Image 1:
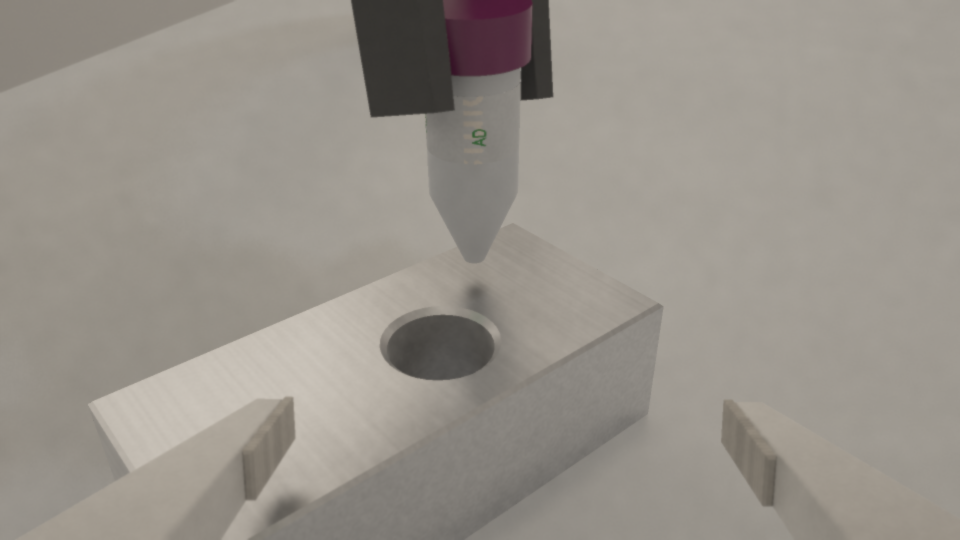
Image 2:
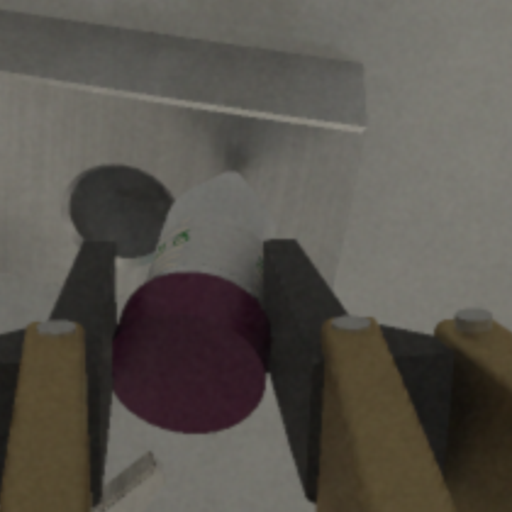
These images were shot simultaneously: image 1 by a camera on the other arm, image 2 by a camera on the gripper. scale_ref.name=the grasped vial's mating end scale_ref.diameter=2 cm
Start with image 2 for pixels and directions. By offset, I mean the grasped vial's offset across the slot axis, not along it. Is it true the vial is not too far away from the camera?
Yes
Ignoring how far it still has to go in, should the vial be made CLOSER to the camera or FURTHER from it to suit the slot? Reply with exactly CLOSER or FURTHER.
FURTHER
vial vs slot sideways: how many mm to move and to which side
19.5 mm, left
